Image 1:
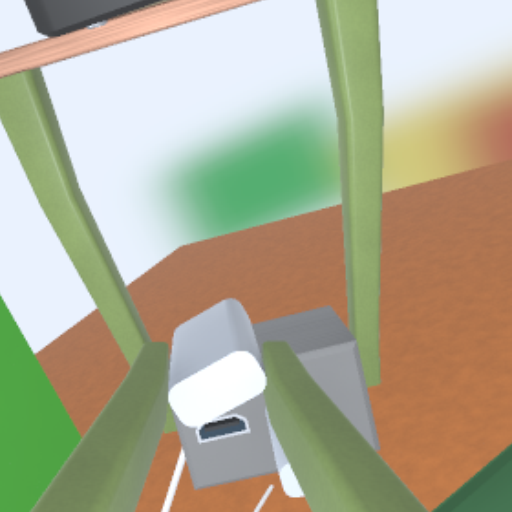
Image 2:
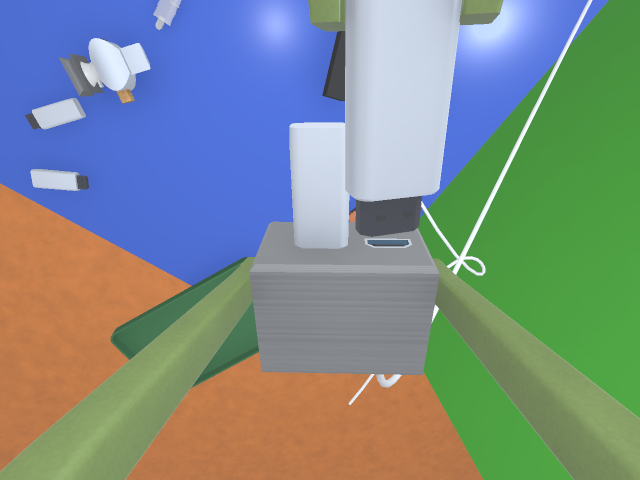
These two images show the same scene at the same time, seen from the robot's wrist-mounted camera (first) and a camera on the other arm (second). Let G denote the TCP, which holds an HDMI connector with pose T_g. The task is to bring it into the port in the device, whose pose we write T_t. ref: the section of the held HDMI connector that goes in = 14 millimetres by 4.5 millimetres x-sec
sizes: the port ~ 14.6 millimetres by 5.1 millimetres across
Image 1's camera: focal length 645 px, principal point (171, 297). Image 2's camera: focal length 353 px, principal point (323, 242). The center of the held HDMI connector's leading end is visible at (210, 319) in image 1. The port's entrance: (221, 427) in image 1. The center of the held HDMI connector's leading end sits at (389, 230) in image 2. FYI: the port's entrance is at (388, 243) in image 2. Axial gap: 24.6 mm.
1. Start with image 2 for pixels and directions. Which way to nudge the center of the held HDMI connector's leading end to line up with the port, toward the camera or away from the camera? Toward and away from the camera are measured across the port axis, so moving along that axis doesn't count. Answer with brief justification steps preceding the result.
Image 2: tip at (389, 230), port at (388, 243)
Image 1: tip at (210, 319), port at (221, 427)
Let g be the gap along the axis, d the offset away from image 2's camera, and s the offset to the right in image 2
s ≈ -0.1 mm
In image 2 it looks 2.8 mm out along the axis: 0.89 g + 0.46 d = 2.8
In image 1 it looks -27.9 mm out along the axis: 0.41 g + 0.91 d + 0.04 s = -27.9
Solving: g = 24.8 mm, d = -41.8 mm
Answer: Away
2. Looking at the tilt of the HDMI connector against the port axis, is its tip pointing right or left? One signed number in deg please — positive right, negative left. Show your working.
Tip at (389, 230)
30 mm back along its center line: (398, 80)
If it were straight, that would be at (401, 80)
The difference has a component of 3.5 px left
At about 5.61 px/mm, that's 3.5 / 5.61 = 0.6 mm
Its tail end leans asin(0.6 / 30) = 1° that way, so its tip points right
Answer: 1
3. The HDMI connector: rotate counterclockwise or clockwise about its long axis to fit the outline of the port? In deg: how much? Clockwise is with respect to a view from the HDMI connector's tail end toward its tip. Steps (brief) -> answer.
Across its tip, its midline runs from (358, 234) to (418, 226)
Matched to the port, that would run from (357, 230) to (421, 230)
So it's rolled about 16° counterclockwise
Answer: Clockwise, 16°
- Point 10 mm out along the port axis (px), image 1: (222, 441)
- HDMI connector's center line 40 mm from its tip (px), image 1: (215, 372)
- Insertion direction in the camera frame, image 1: [0.06, -0.23, 0.97]
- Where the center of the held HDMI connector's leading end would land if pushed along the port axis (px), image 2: (381, 318)
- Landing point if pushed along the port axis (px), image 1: (210, 297)
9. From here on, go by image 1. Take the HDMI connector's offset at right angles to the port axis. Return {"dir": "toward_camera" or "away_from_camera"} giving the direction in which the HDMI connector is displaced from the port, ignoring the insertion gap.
{"dir": "toward_camera"}
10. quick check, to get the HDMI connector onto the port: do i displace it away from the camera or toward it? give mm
away from the camera, 41.8 mm
